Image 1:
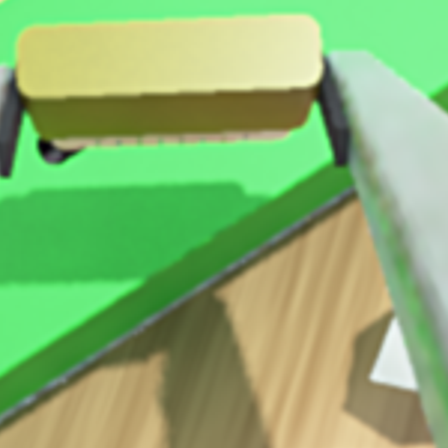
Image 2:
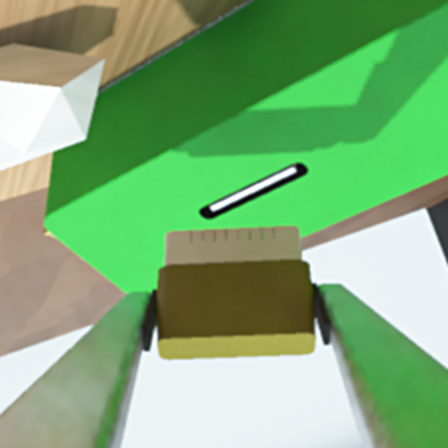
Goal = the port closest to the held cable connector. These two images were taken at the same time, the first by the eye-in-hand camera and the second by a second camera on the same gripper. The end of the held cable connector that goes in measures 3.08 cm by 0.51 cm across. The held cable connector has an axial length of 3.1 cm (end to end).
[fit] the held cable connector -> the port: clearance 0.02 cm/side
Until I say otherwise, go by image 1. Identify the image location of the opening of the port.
(131, 97)
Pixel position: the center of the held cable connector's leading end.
(170, 126)
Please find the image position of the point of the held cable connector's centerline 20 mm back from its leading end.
(169, 83)
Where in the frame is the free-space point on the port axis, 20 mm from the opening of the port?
(126, 57)
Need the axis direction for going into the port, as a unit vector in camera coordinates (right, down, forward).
[0.06, 0.22, 0.97]
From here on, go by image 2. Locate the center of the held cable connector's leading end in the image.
(232, 234)
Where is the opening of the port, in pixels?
(252, 192)
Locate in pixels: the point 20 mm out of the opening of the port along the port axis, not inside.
(255, 253)
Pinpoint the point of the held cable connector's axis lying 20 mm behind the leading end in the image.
(234, 304)
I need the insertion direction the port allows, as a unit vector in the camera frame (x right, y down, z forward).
[0.00, -0.83, 0.55]
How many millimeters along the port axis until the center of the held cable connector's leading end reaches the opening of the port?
23 mm
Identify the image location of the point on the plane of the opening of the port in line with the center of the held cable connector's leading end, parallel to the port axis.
(229, 163)
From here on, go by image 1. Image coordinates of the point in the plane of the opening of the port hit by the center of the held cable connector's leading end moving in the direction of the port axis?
(172, 165)
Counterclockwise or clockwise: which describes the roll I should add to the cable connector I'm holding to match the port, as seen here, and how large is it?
Counterclockwise, 31.3°.
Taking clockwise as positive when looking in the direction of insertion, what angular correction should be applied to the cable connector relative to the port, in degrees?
-31.3°
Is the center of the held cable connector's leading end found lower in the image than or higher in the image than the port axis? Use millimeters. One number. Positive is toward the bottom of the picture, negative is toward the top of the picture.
10
